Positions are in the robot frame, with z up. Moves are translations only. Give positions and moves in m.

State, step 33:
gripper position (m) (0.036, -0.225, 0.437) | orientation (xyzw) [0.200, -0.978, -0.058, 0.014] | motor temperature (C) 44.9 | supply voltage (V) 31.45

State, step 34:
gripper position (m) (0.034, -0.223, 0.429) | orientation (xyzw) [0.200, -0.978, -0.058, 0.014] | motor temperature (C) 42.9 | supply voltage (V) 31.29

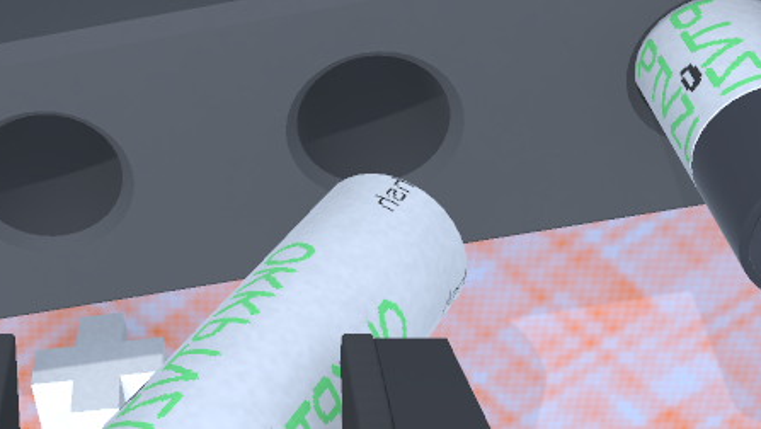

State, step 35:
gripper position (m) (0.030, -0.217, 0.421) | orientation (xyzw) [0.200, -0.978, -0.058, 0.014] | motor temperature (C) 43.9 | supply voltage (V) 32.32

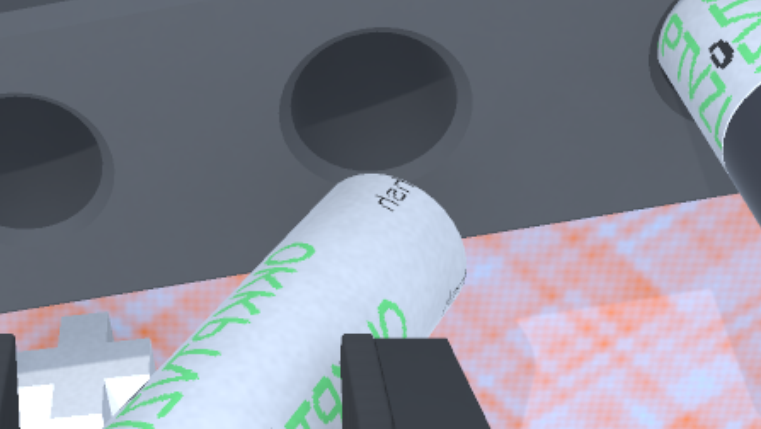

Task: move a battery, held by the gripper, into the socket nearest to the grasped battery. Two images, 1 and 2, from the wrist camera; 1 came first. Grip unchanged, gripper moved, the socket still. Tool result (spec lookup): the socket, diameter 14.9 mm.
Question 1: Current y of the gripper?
-0.217
